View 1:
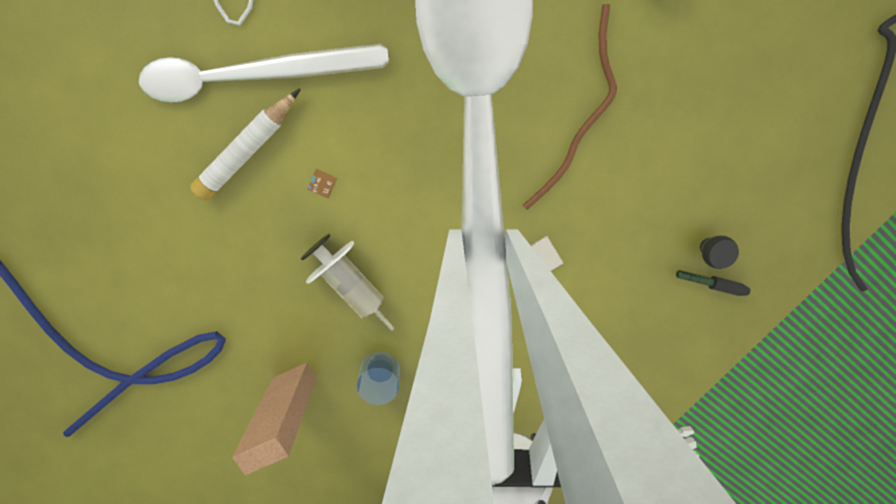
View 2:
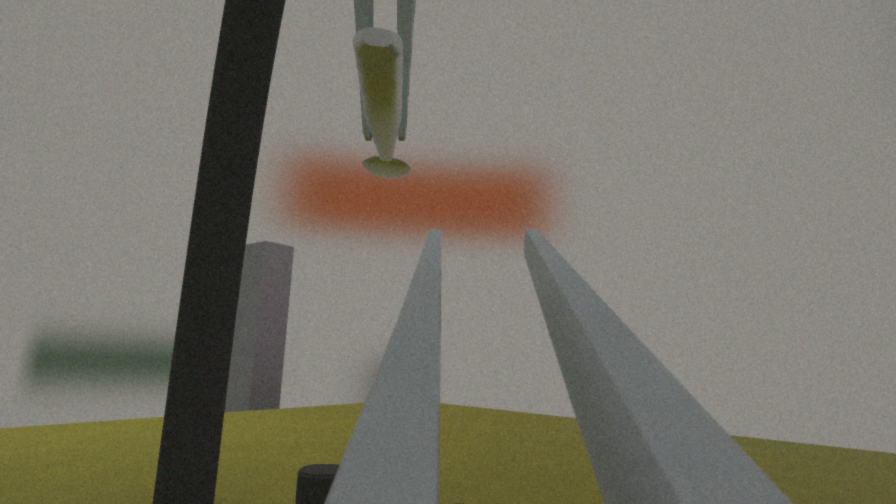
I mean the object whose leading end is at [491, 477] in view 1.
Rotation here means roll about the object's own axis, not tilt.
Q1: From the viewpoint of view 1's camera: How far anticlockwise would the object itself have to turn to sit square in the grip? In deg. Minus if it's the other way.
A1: -5.8
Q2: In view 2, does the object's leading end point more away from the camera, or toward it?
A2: toward
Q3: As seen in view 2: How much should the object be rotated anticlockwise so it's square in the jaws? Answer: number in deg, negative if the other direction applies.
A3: +5.8
